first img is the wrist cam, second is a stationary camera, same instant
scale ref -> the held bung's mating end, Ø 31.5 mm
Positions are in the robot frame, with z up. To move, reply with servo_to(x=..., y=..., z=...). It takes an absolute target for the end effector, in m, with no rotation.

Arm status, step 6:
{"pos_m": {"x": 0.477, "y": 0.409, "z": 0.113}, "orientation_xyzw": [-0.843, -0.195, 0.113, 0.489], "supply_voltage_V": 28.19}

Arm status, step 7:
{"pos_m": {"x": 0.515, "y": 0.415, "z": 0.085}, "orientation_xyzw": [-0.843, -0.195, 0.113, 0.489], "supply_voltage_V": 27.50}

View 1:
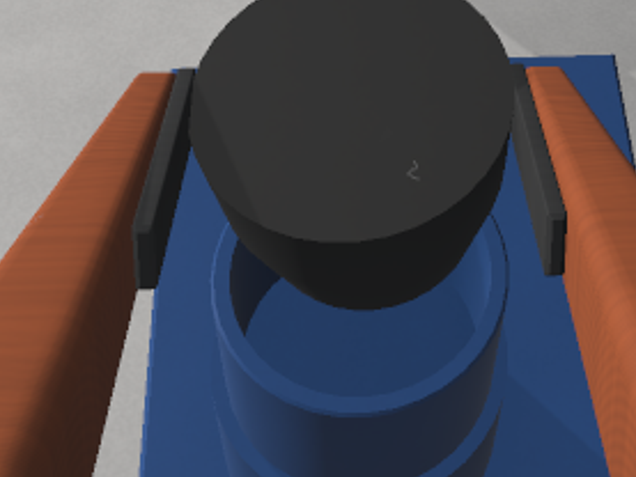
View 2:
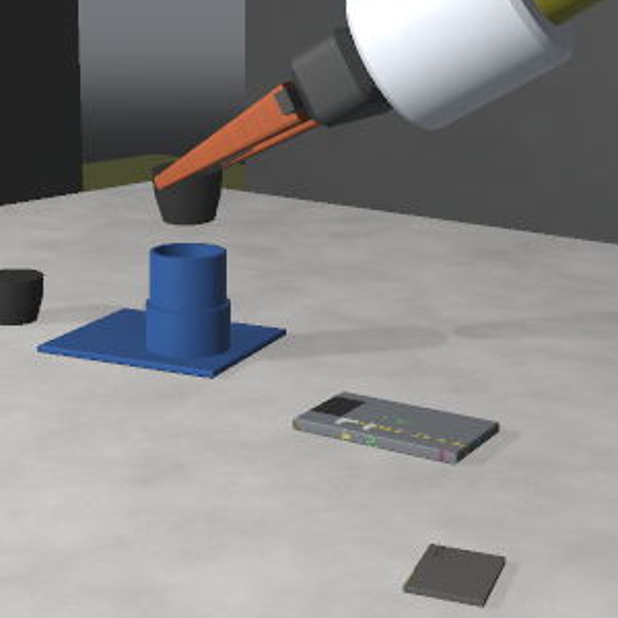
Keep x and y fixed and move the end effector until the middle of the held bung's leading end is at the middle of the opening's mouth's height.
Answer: servo_to(x=0.515, y=0.415, z=0.070)

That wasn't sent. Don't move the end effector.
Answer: servo_to(x=0.515, y=0.415, z=0.085)

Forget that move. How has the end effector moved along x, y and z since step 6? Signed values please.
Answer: {"x": 0.038, "y": 0.006, "z": -0.028}
